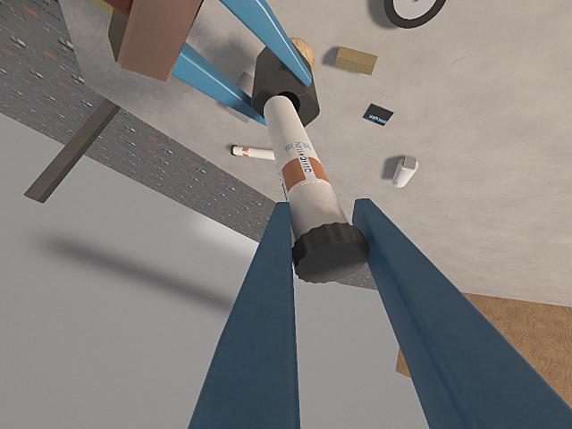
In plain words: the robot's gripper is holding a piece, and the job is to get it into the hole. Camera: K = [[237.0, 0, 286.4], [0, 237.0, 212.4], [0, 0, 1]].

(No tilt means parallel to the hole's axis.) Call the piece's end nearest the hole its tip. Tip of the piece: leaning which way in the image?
Left
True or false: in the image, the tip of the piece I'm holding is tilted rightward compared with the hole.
False
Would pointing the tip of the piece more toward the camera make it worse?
No
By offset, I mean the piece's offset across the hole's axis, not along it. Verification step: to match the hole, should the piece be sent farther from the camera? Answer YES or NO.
YES
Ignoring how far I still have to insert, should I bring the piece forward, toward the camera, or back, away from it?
I should bring it back.
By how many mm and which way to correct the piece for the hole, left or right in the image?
5.9 mm right
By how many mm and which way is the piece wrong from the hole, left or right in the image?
5.9 mm left
